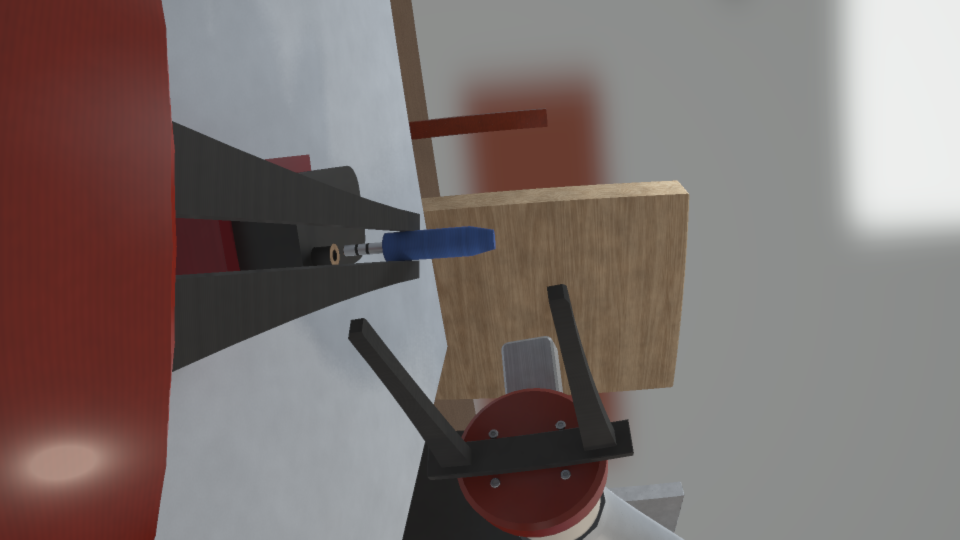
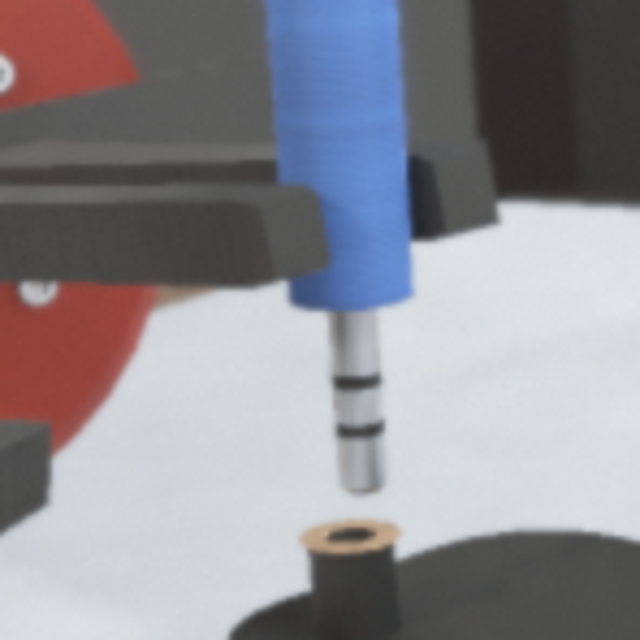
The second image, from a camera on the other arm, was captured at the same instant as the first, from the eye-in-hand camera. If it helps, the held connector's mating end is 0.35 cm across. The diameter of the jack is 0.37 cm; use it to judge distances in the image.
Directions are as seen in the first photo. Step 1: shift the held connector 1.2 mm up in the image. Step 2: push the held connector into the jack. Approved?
No. That move goes the wrong way. Move the held connector 1.2 mm down in the image. Then guide it straight in.
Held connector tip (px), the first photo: (344, 250)
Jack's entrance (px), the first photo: (334, 255)
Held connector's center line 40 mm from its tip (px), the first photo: (470, 241)
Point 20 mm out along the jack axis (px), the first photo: (394, 250)
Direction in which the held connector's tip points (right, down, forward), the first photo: [-0.99, 0.06, 0.12]
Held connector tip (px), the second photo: (364, 489)
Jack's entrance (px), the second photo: (350, 535)
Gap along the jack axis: 3.3 mm
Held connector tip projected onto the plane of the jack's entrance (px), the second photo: (367, 533)
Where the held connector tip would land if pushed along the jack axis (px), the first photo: (334, 251)
